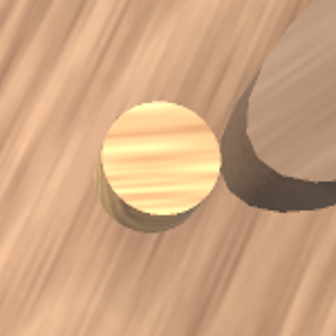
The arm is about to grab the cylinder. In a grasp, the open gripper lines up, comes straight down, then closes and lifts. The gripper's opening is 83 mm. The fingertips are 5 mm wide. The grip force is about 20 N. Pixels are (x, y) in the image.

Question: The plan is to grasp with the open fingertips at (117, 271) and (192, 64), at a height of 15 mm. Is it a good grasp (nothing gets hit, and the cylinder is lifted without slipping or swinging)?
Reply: Yes.
